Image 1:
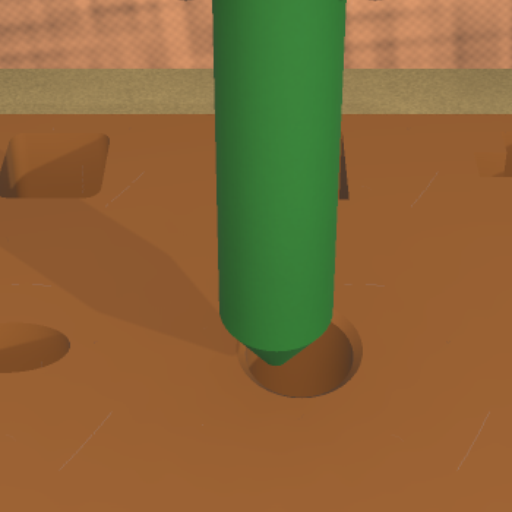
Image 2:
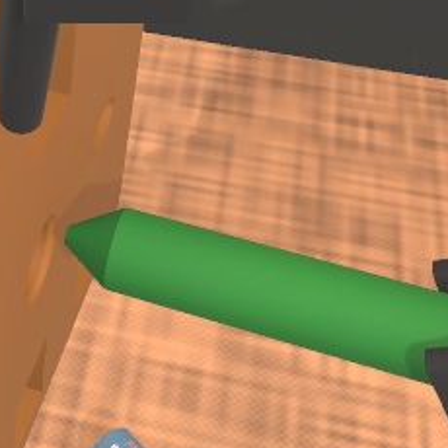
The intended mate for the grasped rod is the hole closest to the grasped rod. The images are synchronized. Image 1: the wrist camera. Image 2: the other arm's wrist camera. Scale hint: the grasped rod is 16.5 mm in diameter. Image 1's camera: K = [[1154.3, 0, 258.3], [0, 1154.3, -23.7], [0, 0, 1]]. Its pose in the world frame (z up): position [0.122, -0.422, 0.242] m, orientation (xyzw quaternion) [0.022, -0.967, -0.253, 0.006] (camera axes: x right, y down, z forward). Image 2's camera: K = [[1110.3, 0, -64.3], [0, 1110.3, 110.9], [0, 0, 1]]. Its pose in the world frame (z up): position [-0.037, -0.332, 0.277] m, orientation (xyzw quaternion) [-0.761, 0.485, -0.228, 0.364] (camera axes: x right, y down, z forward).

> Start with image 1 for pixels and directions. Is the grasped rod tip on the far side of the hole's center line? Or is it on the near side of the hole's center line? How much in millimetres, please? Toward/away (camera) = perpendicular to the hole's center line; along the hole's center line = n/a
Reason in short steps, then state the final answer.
Image 1: tip at [275, 356], hole at [299, 347]
Image 2: tip at [67, 234], hole at [41, 260]
Let g be the gap along the axis, d the offset away from image 1's camera, and s the offset to the right in image 1
s ≈ -3.6 mm
In image 1 it looks -1.4 mm out along the axis: 0.68 g + 0.73 d + 0.01 s = -1.4
In image 2 it looks 3.5 mm out along the axis: 0.98 g + 0.13 d - 0.12 s = 3.5
Solving: g = 3.9 mm, d = -5.5 mm
So: 5.5 mm to the near side
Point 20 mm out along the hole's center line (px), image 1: [301, 249]
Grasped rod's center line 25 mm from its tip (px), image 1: [277, 227]
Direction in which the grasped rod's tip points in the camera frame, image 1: [0.00, 0.87, 0.49]
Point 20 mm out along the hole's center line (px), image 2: [139, 289]
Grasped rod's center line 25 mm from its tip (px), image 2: [193, 270]
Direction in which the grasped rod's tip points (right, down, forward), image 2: [-0.92, -0.24, 0.30]
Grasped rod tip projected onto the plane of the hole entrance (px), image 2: [48, 229]
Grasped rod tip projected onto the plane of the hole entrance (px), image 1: [275, 374]
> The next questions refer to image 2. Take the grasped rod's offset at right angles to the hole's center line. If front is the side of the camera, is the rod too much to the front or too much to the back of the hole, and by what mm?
Too much to the front, 1.3 mm.
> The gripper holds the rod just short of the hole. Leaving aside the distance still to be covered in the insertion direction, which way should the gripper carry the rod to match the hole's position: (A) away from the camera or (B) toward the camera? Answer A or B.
A
